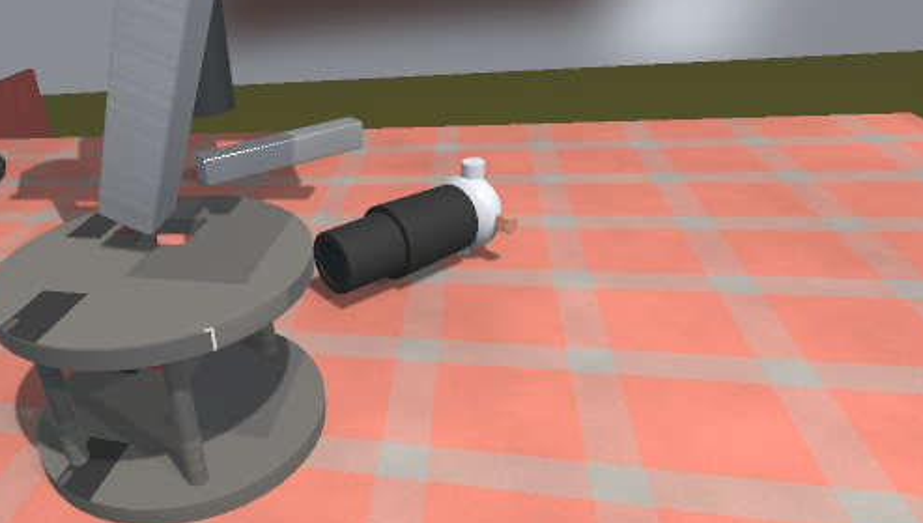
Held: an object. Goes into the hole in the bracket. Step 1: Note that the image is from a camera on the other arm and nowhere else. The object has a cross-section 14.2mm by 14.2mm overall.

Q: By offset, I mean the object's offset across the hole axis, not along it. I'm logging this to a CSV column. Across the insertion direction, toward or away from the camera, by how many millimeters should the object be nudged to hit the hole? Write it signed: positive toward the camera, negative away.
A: -5.5
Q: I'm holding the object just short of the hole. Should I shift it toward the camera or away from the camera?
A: I should shift it away from the camera.
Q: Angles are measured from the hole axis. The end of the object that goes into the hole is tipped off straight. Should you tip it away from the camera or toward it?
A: toward
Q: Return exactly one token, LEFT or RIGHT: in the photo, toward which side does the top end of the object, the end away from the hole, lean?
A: RIGHT
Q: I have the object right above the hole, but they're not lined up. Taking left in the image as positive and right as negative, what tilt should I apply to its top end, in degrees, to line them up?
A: 16.2°
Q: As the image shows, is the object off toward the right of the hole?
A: No
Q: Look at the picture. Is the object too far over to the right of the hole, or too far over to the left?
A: left
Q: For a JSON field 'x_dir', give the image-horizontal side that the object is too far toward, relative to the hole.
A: left
